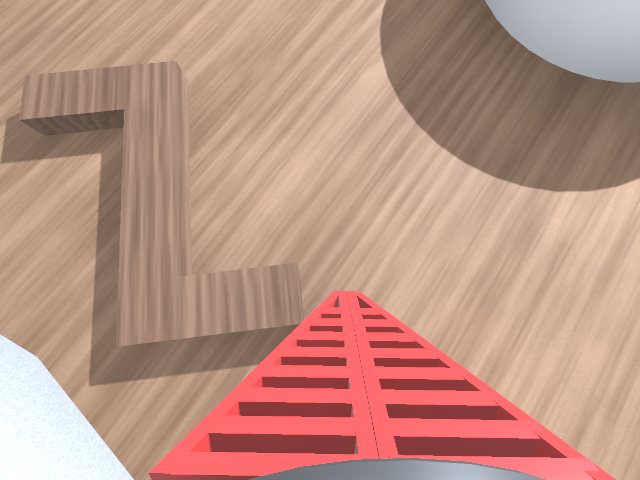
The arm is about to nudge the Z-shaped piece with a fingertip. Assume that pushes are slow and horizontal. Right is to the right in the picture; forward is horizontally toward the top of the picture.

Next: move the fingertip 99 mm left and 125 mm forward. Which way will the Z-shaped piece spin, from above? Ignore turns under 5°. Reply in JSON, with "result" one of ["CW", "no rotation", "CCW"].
{"result": "CCW"}
